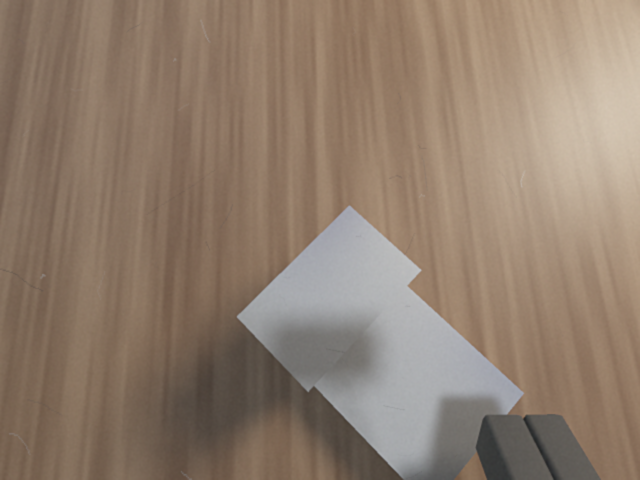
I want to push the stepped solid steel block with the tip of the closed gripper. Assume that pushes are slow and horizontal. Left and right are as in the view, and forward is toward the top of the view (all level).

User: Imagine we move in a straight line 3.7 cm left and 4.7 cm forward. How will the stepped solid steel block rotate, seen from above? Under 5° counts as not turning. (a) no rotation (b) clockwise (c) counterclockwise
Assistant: c

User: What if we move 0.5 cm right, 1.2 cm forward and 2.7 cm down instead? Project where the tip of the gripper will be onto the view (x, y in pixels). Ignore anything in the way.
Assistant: (491, 376)
